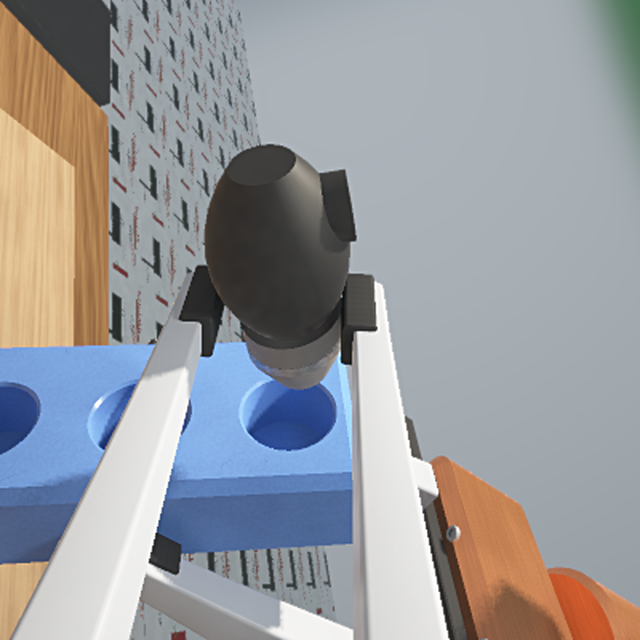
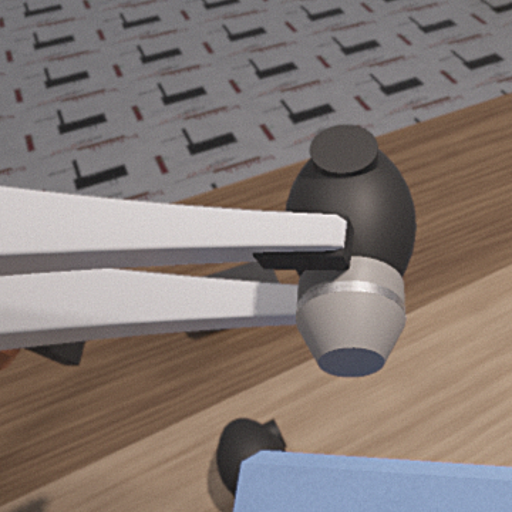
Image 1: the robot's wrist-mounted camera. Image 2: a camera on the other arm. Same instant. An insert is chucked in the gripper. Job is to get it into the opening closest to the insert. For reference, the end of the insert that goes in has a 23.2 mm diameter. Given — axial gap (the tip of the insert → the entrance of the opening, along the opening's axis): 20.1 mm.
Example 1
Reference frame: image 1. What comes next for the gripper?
Tilt the insert's rear end 11 deg right and 8 deg farther from the camera, pivoting on its tip. Shift the insert 2.9 mm left and 6.4 mm farther from the camera. Then guide it straight in.
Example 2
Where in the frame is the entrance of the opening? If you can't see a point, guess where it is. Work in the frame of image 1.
(288, 409)
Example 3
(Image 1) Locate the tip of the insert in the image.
(302, 364)
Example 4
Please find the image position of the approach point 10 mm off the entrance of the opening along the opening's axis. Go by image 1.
(290, 378)
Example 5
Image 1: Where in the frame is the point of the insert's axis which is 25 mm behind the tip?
(286, 286)
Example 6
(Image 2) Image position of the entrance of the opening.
(375, 467)
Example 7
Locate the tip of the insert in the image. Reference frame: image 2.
(351, 363)
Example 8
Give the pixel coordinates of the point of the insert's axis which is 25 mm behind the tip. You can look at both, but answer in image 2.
(351, 264)
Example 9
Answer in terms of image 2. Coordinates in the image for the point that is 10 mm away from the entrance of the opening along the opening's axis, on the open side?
(379, 416)
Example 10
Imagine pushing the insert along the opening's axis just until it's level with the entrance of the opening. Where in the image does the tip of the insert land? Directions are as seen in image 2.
(340, 463)
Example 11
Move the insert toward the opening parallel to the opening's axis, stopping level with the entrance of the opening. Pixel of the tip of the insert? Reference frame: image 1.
(298, 430)
